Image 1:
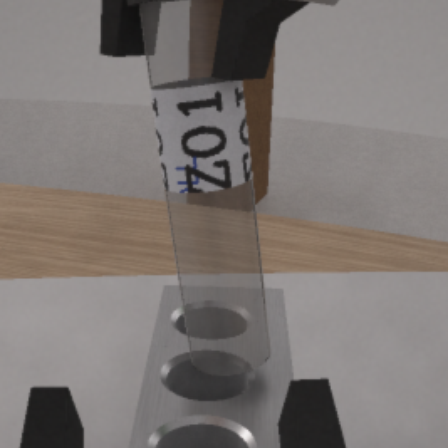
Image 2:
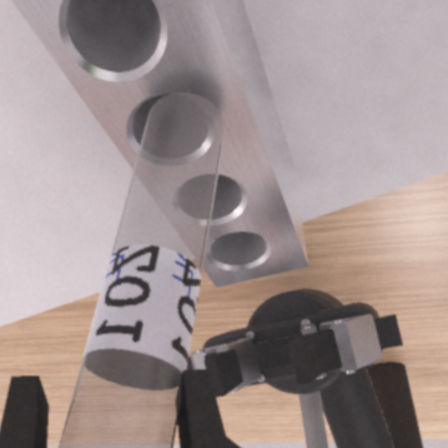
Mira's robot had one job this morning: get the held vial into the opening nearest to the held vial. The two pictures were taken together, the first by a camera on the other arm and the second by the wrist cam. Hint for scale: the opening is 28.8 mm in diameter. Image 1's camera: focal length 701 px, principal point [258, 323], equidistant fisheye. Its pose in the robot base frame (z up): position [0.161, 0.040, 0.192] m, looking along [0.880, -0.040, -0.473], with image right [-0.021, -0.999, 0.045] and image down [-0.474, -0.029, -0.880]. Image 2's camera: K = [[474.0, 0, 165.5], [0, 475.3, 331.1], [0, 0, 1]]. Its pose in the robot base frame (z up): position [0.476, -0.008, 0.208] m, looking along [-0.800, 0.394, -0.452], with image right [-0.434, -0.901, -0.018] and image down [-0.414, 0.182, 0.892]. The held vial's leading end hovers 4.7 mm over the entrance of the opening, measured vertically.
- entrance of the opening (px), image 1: [207, 374]
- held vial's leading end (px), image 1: [231, 357]
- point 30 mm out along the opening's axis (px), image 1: [208, 295]
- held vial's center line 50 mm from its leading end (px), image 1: [213, 219]
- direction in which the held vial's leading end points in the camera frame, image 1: [0.10, 0.90, 0.43]
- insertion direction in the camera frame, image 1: [-0.04, 0.88, 0.47]
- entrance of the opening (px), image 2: [170, 132]
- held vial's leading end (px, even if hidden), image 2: [186, 125]
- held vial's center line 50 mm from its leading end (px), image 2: [161, 239]
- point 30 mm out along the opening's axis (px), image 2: [169, 194]
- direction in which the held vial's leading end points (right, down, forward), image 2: [0.17, -0.89, 0.43]
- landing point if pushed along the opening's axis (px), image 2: [186, 116]
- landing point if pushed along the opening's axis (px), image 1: [231, 369]

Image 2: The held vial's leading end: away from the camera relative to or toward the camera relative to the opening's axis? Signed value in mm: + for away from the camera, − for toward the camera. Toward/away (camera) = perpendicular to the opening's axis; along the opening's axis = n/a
-7

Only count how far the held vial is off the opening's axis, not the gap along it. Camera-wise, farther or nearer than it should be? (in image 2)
Nearer

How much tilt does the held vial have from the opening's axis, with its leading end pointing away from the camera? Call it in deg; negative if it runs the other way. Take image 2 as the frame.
-1

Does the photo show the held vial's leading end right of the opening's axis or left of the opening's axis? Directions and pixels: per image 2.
right

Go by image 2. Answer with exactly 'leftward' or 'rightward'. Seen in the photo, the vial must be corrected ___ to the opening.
leftward

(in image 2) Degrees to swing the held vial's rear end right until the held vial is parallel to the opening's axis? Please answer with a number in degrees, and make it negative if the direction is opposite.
9

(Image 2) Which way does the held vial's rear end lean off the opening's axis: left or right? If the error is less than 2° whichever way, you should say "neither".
left

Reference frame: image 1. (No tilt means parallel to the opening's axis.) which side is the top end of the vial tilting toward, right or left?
left
